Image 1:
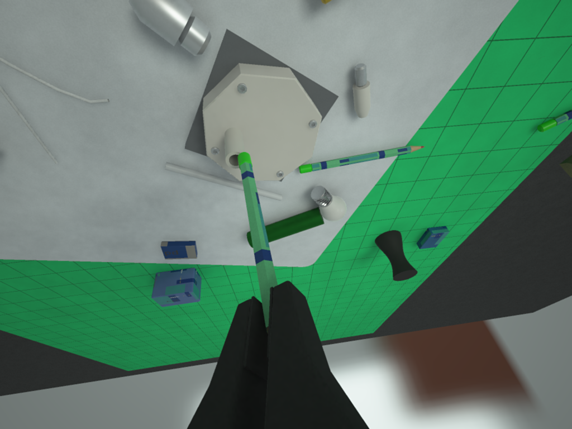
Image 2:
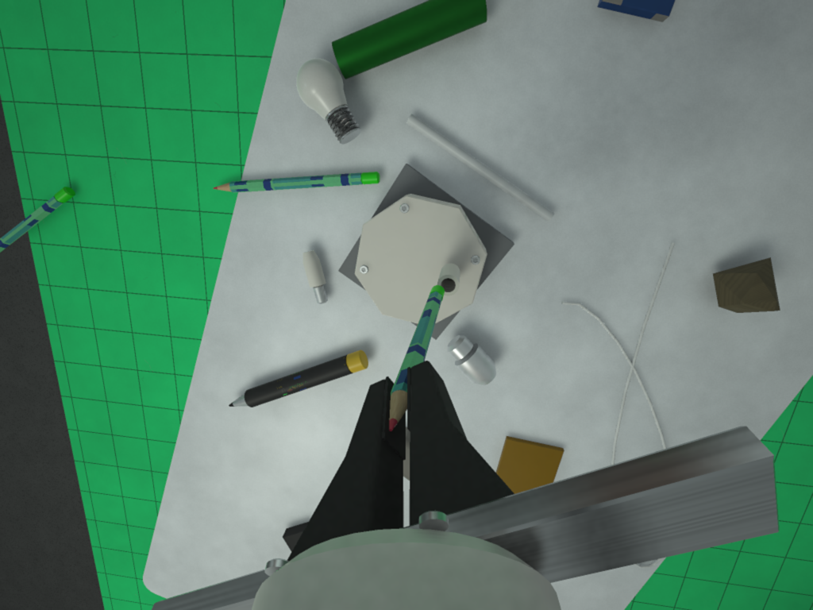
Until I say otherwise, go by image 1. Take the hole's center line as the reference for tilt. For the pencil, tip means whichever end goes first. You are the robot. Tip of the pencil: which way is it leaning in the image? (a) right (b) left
b
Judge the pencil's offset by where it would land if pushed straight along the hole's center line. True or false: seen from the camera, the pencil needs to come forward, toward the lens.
False
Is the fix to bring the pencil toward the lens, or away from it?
Away from the lens, 3.7 mm.
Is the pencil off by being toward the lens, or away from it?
Toward the lens, 3.7 mm.
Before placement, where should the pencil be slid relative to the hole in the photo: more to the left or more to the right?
It should be slid more to the left.
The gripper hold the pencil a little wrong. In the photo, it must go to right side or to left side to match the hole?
Left side
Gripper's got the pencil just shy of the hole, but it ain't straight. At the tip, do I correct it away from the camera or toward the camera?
Toward
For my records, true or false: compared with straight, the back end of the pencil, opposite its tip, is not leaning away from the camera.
True
